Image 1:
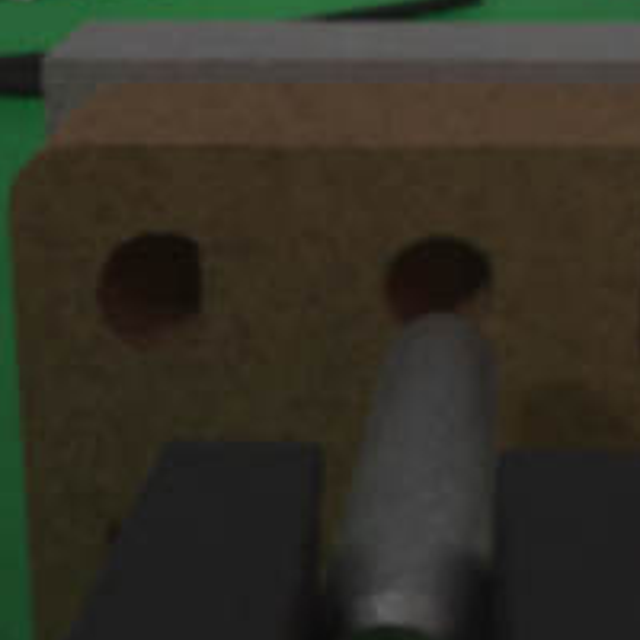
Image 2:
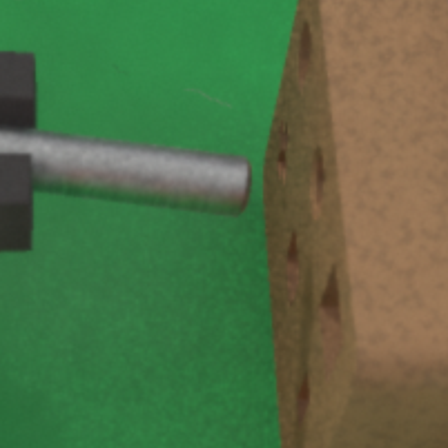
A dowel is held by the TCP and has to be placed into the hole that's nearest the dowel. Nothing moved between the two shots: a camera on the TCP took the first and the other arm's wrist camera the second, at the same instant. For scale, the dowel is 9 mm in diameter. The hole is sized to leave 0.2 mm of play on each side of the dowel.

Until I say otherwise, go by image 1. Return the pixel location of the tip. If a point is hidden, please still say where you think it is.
[442, 365]

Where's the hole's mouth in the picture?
[441, 293]

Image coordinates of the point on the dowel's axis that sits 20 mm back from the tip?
[424, 488]

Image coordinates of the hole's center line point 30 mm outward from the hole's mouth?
[442, 502]

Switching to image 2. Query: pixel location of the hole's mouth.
[316, 182]

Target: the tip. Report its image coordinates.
[246, 187]

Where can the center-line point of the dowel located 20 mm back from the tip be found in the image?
[110, 170]

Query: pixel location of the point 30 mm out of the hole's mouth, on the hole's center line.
[109, 179]

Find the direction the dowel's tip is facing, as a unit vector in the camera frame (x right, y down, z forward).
[0.99, 0.12, 0.07]

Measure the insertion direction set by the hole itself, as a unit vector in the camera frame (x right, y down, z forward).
[1.00, 0.01, 0.00]

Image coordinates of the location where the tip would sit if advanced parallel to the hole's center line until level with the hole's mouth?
[315, 188]

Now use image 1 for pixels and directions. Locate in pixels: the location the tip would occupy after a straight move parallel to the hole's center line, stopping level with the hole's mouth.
[442, 308]

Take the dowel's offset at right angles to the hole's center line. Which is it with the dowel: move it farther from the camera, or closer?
Move it closer to the camera, 1 mm.

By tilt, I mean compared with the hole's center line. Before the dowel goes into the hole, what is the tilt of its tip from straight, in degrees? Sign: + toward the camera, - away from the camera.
-6°

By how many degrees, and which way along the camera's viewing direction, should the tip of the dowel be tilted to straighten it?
6° toward the camera

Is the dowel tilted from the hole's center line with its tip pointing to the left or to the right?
Right
